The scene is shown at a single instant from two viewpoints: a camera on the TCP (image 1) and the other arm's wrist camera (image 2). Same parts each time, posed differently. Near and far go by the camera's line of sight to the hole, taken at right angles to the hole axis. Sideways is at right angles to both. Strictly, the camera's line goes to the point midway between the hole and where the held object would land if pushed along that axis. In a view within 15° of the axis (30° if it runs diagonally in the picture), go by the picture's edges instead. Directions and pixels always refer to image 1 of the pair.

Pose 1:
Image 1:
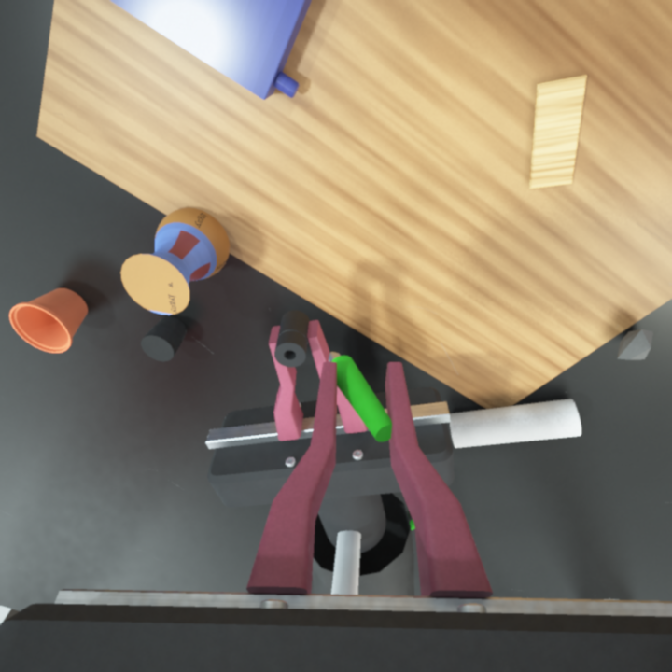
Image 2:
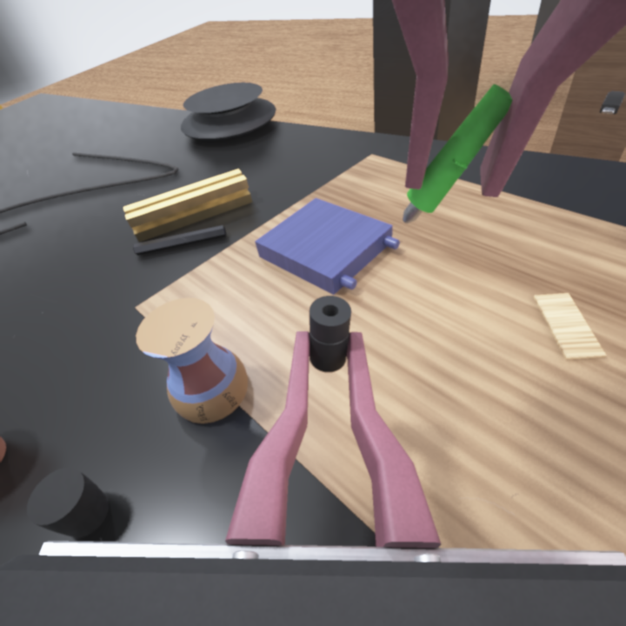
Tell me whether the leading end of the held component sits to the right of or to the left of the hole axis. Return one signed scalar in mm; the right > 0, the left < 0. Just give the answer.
15.3

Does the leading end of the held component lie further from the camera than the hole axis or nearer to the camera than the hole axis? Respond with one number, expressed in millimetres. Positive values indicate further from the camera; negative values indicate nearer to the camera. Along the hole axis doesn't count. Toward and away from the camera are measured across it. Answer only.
-20.9
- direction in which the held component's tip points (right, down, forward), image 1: [-0.39, -0.53, 0.76]

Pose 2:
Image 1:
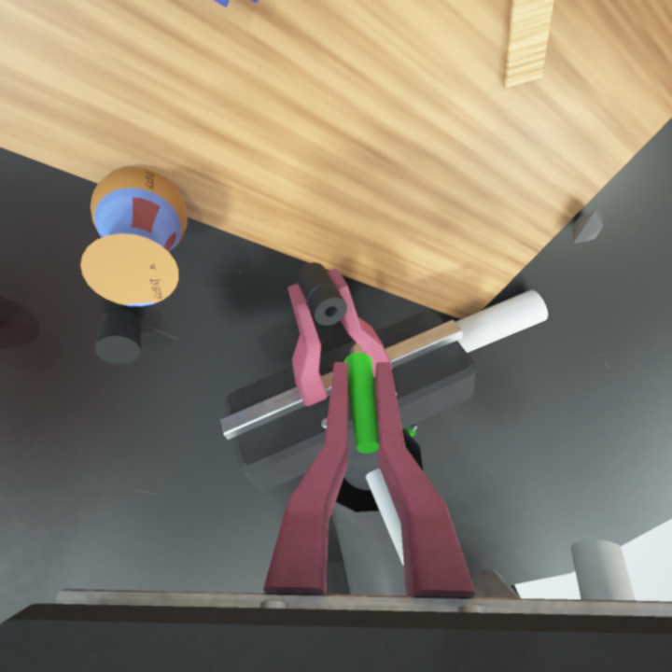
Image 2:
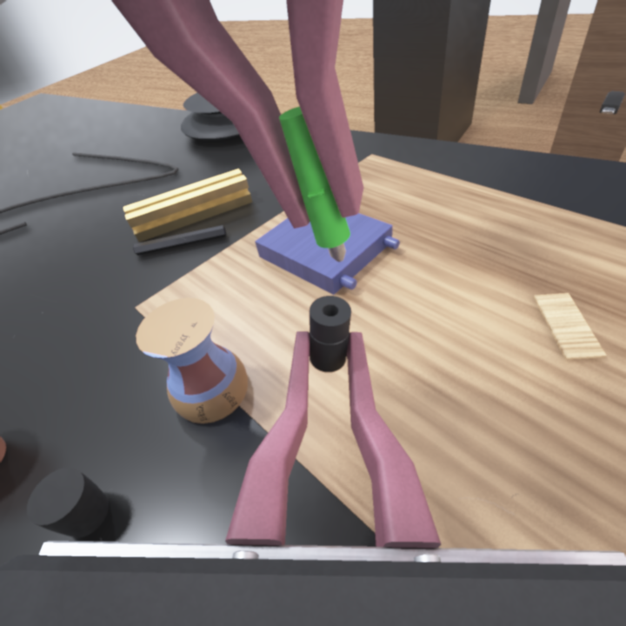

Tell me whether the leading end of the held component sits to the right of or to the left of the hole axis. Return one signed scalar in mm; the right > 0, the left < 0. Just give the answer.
1.8
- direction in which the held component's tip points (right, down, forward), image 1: [-0.05, -0.71, 0.70]

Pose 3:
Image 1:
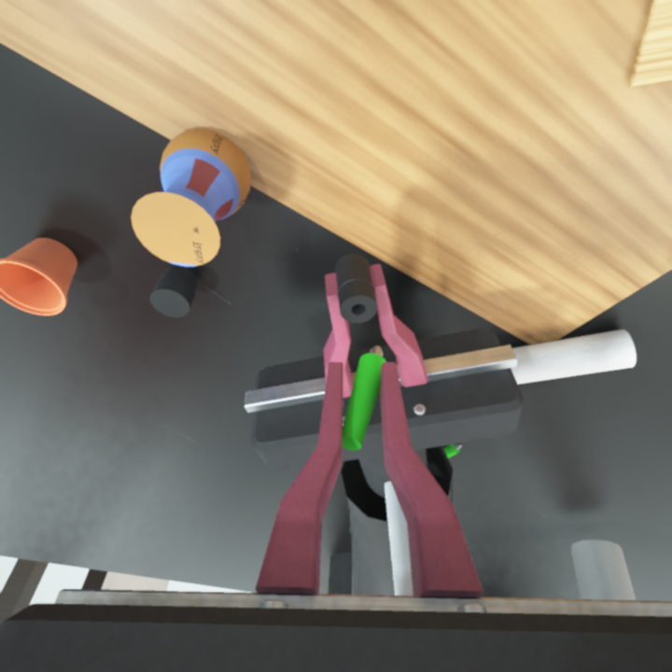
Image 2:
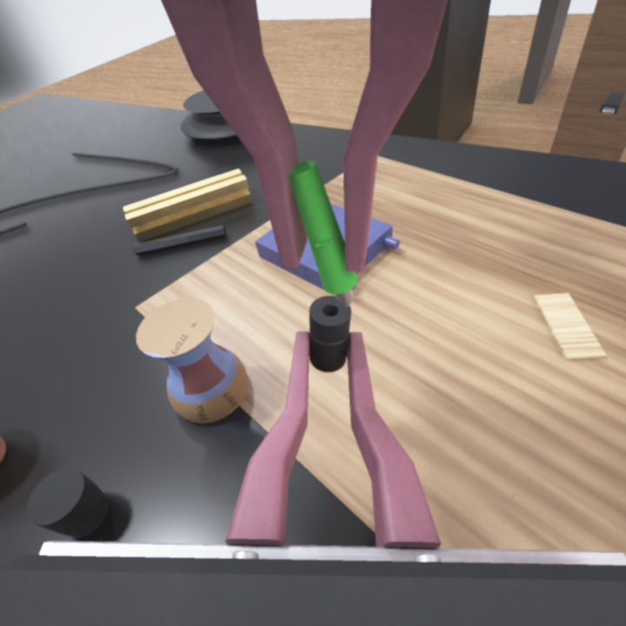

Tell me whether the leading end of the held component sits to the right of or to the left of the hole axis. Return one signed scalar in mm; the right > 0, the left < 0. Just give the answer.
4.3

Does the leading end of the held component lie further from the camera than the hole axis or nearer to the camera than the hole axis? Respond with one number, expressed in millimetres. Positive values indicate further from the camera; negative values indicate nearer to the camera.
8.2
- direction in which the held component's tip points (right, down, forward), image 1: [0.27, -0.67, 0.70]

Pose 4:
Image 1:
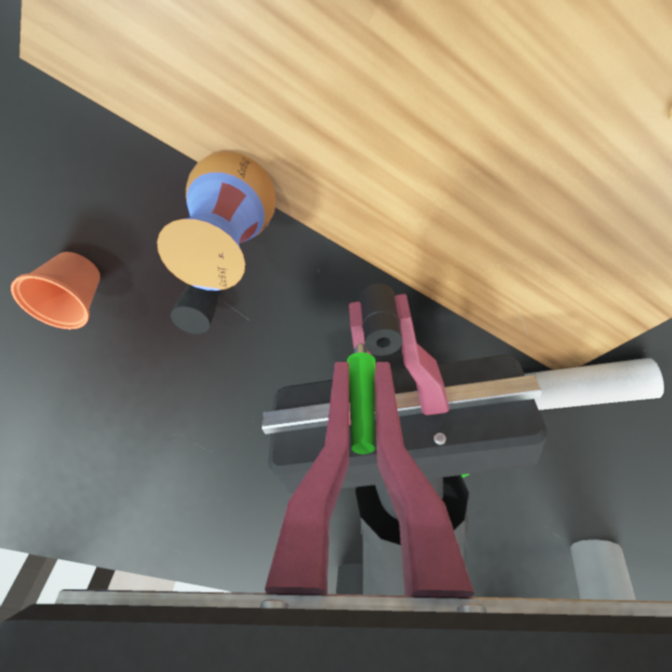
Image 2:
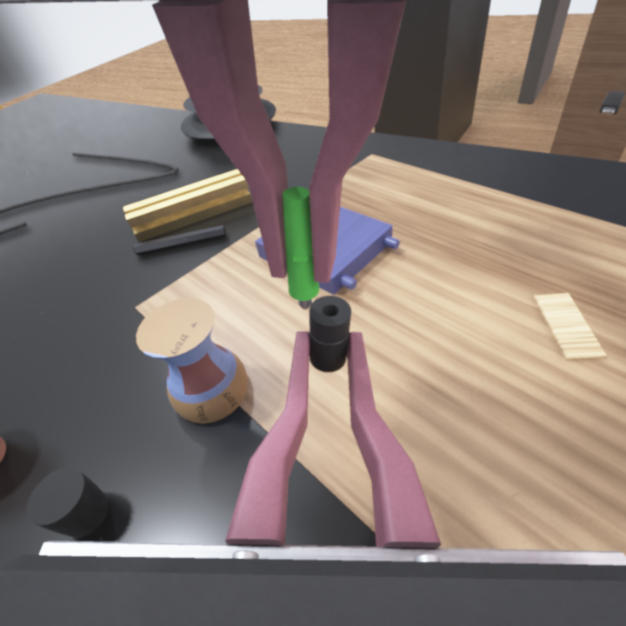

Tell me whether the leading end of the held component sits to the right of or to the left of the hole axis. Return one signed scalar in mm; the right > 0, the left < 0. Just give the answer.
-7.7
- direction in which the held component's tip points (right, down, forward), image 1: [0.02, -0.73, 0.68]

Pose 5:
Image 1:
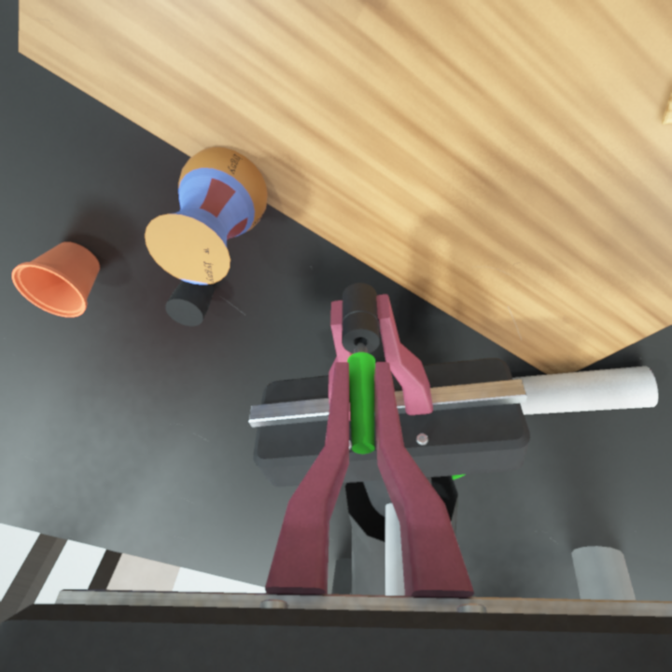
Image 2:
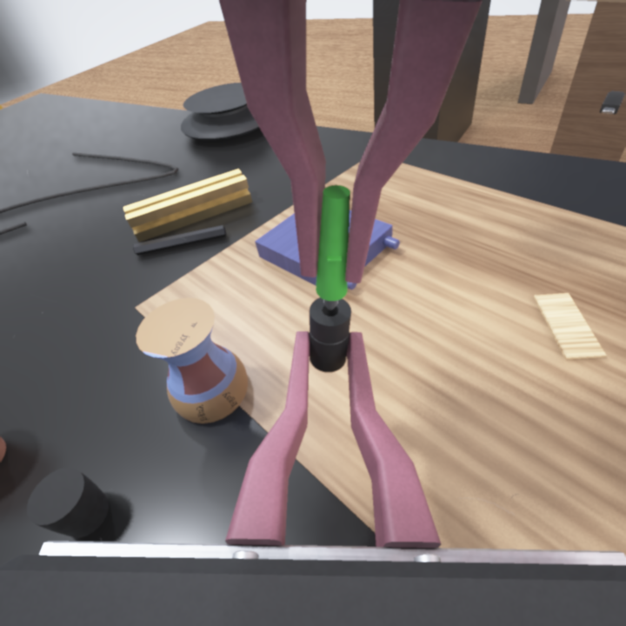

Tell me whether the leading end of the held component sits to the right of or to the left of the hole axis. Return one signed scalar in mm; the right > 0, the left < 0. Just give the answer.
0.0

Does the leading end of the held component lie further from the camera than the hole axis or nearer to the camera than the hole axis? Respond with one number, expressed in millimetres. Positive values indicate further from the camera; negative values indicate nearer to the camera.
0.0
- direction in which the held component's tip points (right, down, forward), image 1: [0.02, -0.73, 0.68]

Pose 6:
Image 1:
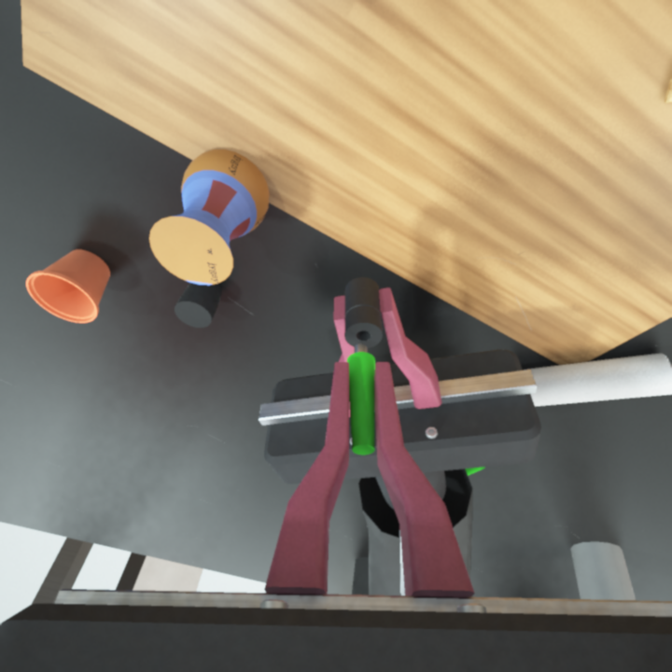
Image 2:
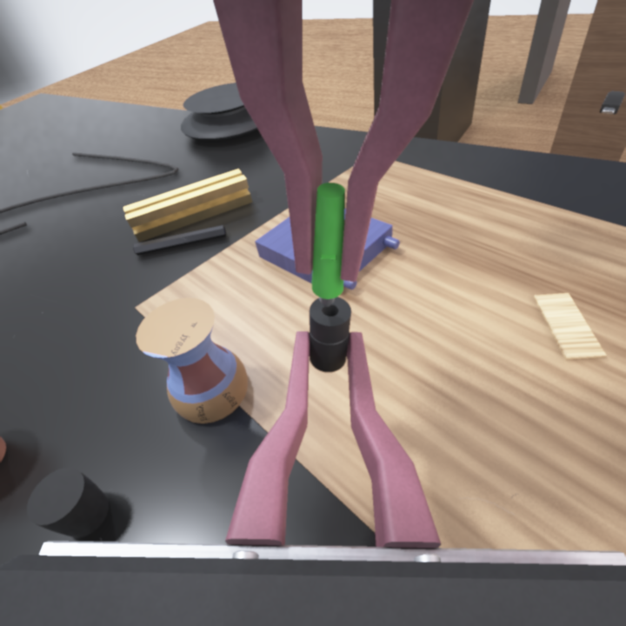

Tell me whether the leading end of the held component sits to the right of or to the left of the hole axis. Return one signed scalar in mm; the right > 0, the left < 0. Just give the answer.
-1.1

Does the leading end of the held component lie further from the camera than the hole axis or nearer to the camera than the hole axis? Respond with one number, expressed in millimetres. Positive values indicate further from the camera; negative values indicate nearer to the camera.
0.5
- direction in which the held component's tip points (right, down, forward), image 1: [0.02, -0.76, 0.65]
